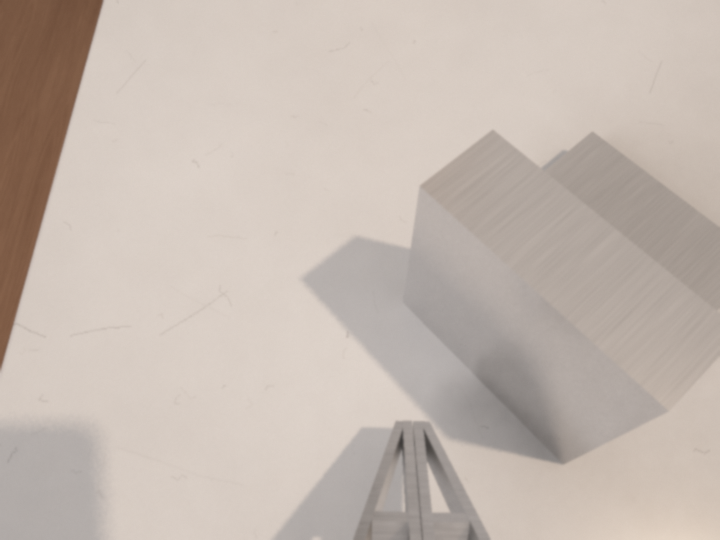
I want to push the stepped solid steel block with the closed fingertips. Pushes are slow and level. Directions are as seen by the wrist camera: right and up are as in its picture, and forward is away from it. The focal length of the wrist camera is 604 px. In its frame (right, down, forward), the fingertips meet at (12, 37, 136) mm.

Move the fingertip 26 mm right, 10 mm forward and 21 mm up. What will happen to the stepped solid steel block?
It slides along with almost no turn.
